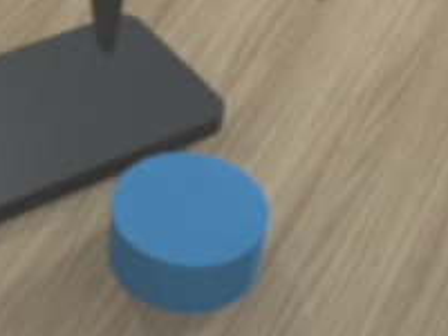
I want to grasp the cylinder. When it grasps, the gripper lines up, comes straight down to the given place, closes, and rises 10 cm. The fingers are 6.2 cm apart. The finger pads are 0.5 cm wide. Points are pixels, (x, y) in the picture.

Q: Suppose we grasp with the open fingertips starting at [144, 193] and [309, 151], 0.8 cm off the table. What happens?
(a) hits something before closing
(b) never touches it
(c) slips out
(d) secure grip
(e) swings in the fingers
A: a
